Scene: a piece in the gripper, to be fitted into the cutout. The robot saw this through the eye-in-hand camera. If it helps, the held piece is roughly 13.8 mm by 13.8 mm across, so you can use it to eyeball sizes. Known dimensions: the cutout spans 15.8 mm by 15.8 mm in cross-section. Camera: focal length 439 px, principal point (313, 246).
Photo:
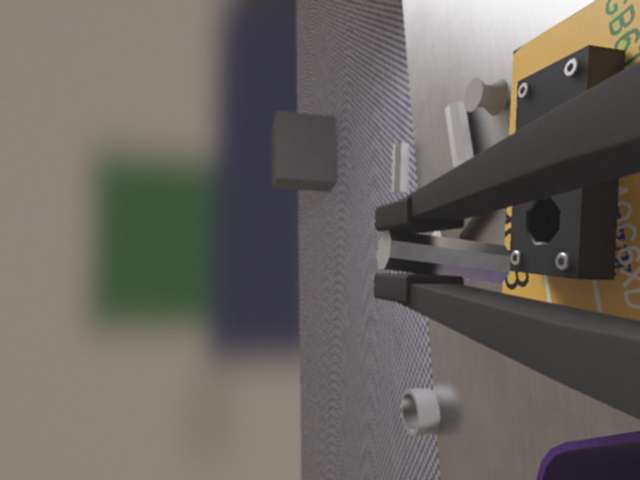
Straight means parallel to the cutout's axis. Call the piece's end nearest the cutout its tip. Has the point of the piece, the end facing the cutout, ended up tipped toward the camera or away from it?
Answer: Toward the camera
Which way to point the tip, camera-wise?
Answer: Away from the camera.
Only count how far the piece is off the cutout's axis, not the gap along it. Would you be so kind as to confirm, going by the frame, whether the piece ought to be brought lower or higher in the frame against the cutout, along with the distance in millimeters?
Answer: Higher, 16.6 mm
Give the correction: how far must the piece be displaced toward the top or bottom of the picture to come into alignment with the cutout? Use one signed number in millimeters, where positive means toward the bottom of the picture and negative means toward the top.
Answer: -16.6 mm
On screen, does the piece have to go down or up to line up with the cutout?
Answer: Up
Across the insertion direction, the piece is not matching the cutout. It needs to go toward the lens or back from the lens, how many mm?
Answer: Toward the lens, 3.4 mm.
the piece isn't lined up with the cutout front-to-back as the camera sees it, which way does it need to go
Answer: forward, toward the camera
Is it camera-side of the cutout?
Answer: No.
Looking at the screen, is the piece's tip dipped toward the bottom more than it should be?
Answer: Yes
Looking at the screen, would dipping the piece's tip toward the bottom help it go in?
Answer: No
